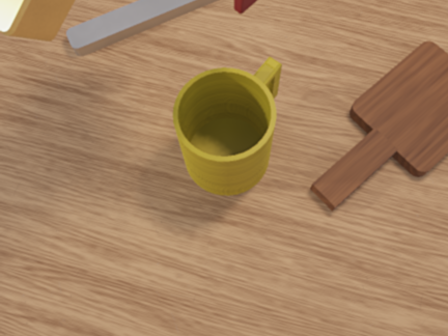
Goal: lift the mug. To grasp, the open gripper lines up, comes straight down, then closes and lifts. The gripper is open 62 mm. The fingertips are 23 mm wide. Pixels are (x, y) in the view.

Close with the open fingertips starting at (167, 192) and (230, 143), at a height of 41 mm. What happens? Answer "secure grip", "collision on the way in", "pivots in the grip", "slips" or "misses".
secure grip
